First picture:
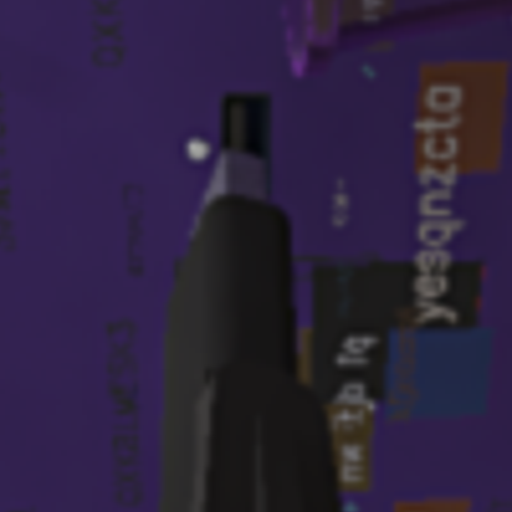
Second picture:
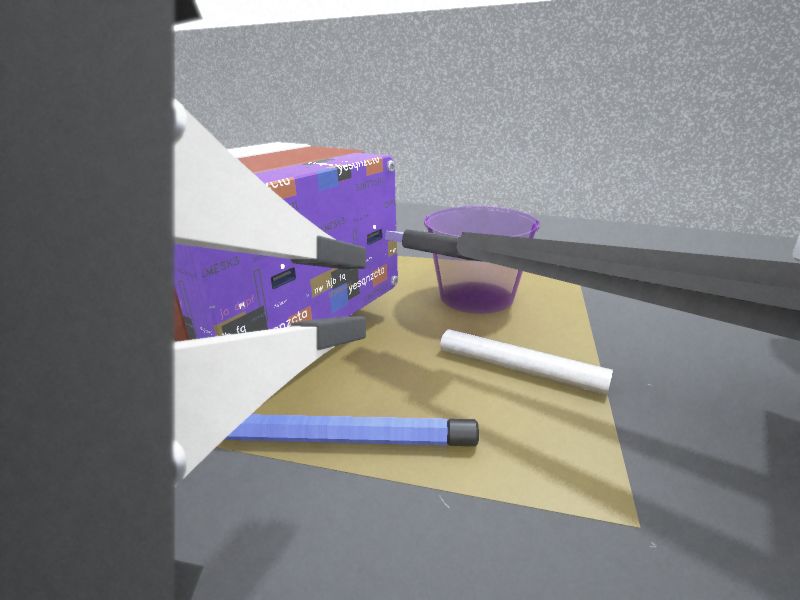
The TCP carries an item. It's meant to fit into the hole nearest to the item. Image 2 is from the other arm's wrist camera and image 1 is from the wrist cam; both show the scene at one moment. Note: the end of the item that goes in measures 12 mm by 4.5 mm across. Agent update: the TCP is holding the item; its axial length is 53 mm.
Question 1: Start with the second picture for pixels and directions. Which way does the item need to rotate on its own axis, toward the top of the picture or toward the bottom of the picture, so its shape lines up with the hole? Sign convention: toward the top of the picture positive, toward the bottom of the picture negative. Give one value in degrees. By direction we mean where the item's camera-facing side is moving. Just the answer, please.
-19
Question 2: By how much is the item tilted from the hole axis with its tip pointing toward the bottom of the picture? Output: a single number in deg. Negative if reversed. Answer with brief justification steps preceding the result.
Tip at [392, 235]
30 mm back along its center line: [442, 244]
If it were straight, that would be at [443, 245]
The difference has a component of 0.7 px toward the top of the picture
At about 2.12 px/mm, that's 0.7 / 2.12 = 0.3 mm
Its tail end leans asin(0.3 / 30) = 1° that way, so its tip points toward the bottom of the picture
So: 1
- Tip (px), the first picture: [226, 200]
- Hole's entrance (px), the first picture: [245, 147]
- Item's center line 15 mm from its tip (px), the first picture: [227, 282]
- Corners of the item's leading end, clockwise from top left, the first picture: [224, 147], [265, 158], [228, 251], [188, 240]
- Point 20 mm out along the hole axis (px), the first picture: [253, 244]
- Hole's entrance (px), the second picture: [374, 236]
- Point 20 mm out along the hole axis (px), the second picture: [406, 243]
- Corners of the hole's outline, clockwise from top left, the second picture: [367, 235], [381, 229], [381, 237], [367, 244]
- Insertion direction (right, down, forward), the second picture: [-0.84, -0.22, 0.50]
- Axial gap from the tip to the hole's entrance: 11.2 mm
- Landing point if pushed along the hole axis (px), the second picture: [374, 232]
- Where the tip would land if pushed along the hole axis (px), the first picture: [223, 147]
